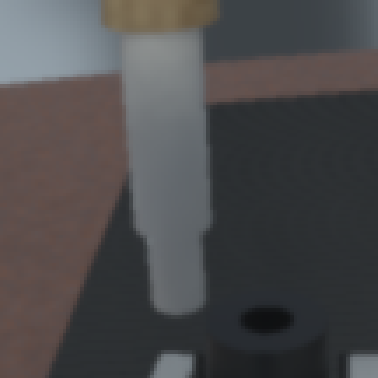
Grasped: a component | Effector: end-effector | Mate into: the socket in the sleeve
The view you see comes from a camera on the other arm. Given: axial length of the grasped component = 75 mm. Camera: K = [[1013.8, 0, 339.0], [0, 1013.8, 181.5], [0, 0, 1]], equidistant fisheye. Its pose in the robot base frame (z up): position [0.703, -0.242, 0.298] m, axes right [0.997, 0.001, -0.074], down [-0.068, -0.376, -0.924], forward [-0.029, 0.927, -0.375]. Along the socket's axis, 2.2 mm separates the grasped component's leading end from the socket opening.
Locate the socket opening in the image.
[267, 319]
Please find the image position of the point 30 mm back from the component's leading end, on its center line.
[162, 60]
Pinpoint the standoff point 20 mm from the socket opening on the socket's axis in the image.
[261, 164]
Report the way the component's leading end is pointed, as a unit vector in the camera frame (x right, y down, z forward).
[0.00, 0.92, 0.39]
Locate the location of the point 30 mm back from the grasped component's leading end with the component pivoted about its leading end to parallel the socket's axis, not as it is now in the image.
[162, 60]
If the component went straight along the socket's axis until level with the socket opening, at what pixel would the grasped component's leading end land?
[180, 317]
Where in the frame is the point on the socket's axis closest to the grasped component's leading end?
[266, 303]
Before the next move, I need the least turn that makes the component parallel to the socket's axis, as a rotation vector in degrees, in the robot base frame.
[0, 0, 0]
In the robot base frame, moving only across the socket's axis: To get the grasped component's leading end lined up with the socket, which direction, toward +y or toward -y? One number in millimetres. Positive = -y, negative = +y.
0.2
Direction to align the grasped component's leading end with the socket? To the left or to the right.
Right
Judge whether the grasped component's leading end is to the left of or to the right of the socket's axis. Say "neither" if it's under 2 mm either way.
Left
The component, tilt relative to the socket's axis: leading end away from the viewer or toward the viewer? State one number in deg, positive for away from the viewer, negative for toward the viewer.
0
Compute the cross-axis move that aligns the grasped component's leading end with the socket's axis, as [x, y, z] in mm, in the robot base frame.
[10.5, -0.2, -0.8]
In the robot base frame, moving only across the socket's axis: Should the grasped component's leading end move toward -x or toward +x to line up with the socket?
+x
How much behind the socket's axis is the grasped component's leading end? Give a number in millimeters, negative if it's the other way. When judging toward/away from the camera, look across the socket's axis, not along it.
1.6
